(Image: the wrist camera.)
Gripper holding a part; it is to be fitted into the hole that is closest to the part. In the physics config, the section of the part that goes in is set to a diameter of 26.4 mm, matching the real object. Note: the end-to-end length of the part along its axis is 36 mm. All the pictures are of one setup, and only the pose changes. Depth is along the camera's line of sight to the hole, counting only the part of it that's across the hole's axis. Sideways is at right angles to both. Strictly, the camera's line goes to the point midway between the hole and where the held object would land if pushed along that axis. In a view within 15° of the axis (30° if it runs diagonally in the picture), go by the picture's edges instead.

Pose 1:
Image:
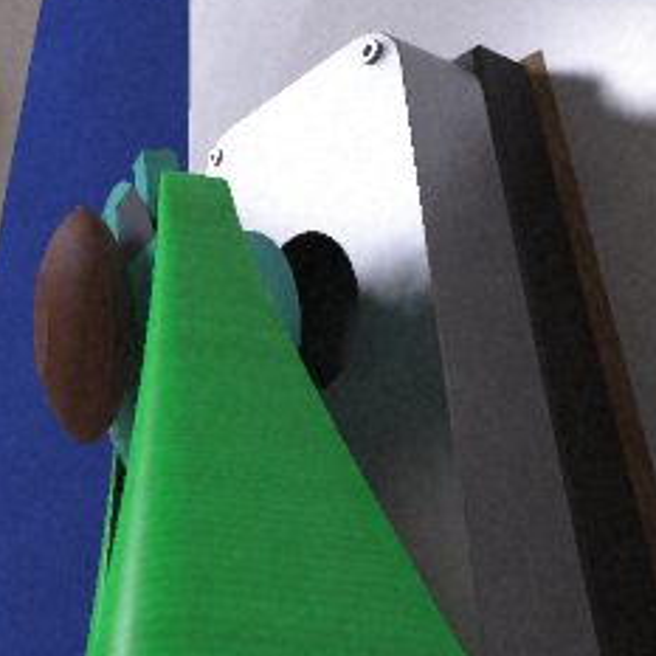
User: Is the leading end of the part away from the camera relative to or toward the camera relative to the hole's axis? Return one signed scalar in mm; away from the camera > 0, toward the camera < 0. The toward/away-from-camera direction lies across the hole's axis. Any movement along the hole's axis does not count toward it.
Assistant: +2
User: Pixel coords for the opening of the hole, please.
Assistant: (302, 310)
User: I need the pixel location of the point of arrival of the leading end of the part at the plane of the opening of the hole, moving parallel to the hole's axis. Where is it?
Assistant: (294, 316)

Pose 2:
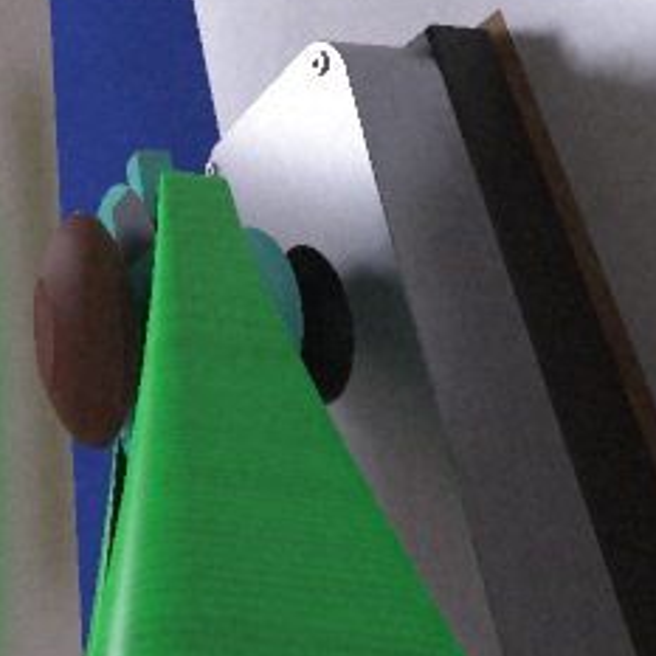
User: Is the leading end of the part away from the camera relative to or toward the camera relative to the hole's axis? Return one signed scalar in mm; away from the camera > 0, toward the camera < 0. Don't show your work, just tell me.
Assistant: -3
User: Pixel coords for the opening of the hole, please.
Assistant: (307, 322)
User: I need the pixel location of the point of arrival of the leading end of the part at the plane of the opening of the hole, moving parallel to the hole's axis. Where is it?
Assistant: (312, 301)

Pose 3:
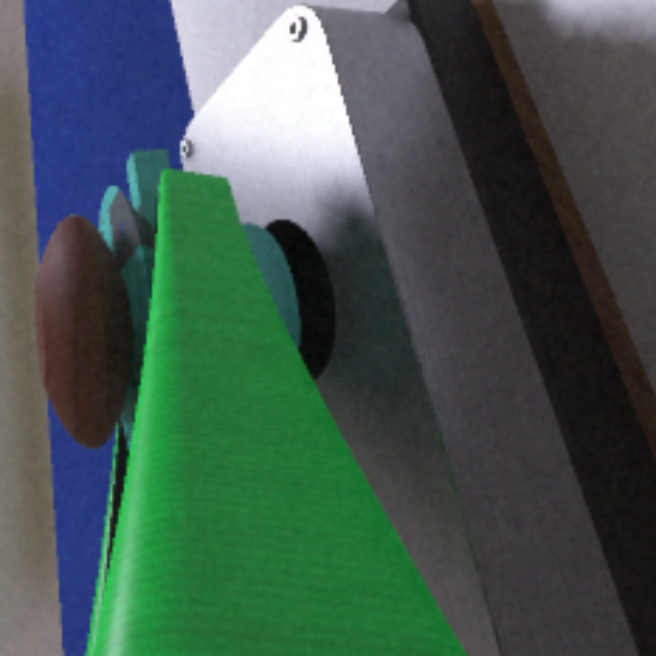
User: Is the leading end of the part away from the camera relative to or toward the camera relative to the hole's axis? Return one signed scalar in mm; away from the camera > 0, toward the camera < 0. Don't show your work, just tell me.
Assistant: 0
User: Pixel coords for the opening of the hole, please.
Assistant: (286, 300)
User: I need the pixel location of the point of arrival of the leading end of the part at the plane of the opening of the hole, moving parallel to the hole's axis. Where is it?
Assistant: (287, 299)

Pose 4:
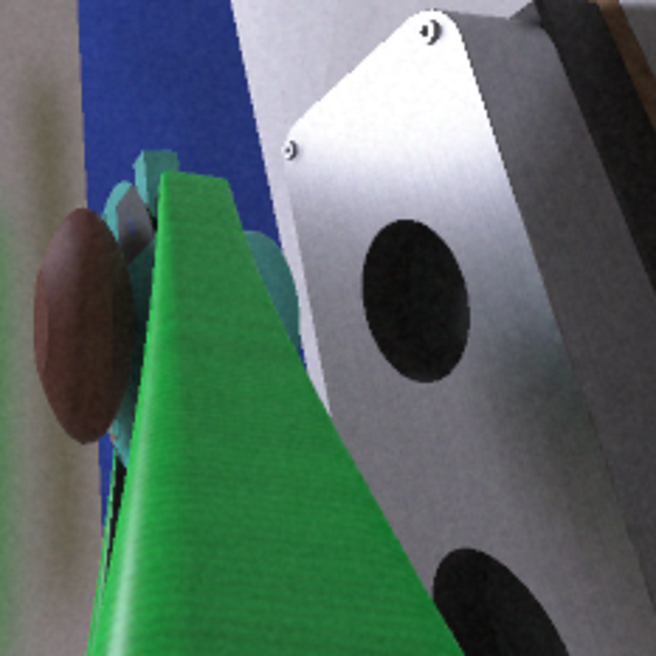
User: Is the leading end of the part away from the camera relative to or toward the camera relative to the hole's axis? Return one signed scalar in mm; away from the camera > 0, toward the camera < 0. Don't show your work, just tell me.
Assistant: +6
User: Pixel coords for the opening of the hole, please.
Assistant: (409, 298)
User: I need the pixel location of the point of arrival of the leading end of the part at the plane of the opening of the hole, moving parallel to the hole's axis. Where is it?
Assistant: (388, 303)

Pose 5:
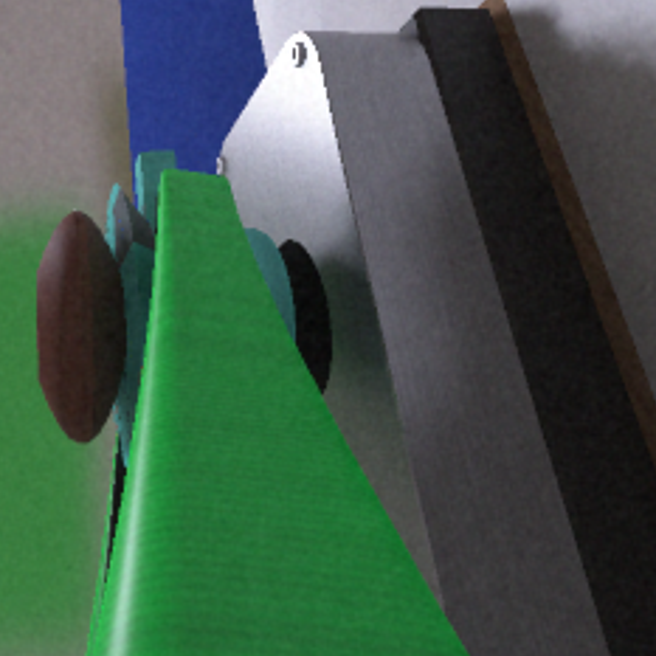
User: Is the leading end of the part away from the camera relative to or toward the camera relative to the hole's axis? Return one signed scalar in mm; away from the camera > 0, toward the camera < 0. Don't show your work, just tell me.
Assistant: -5
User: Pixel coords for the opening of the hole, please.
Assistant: (296, 319)
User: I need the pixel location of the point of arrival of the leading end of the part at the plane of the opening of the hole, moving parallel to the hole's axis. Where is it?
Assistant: (305, 305)

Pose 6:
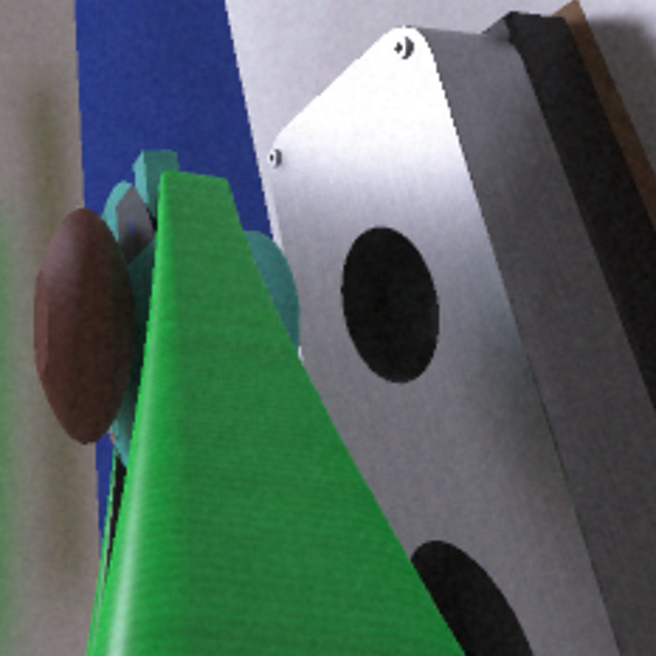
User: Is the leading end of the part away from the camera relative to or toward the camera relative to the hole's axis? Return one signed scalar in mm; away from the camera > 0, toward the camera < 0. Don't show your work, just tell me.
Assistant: 0
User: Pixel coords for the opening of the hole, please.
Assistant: (384, 302)
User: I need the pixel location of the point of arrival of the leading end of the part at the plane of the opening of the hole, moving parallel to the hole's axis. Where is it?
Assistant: (384, 302)

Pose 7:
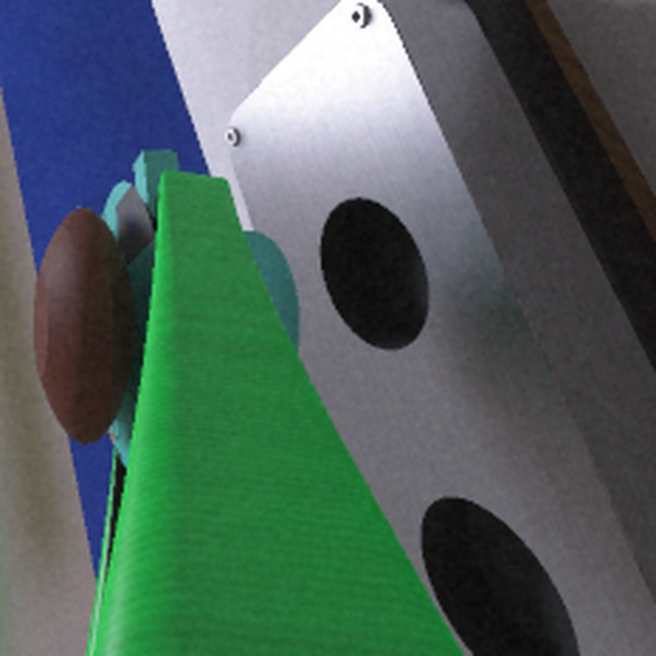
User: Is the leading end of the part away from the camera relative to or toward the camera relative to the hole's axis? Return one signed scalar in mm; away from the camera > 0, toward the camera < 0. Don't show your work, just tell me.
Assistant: +2
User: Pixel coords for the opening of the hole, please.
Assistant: (369, 272)
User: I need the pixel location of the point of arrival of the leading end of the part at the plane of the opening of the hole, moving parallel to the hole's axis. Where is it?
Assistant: (363, 283)
